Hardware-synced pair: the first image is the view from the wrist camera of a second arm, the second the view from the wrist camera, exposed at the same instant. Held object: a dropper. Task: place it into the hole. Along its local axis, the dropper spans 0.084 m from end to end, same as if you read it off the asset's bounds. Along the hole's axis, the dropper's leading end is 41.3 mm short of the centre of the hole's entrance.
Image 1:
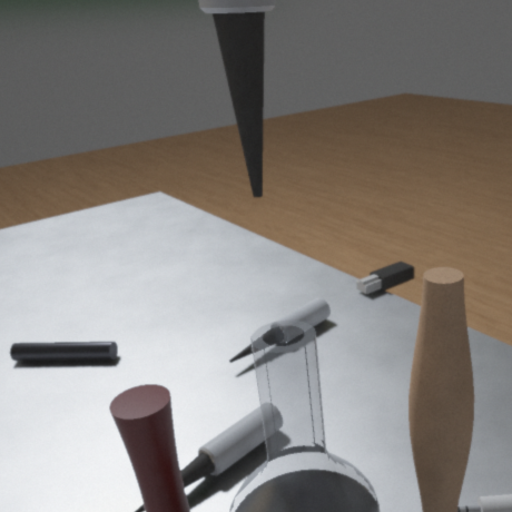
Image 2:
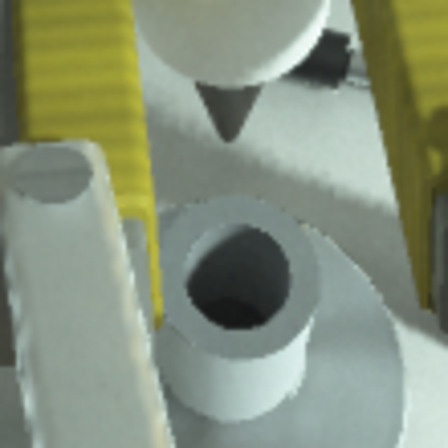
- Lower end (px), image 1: (257, 196)
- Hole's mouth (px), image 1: (283, 335)
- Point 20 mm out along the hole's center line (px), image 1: (275, 269)
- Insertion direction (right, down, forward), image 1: [0.05, 0.89, 0.45]
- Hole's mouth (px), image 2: (237, 276)
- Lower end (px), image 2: (228, 130)
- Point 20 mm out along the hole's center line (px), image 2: (242, 234)
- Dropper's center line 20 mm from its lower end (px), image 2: (228, 69)
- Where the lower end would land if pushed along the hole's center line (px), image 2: (219, 232)
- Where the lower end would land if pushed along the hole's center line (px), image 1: (276, 344)

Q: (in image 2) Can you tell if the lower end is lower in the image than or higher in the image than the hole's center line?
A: Higher

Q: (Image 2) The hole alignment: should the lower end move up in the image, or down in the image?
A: Down

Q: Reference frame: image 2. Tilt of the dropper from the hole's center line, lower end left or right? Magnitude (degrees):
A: 1° right
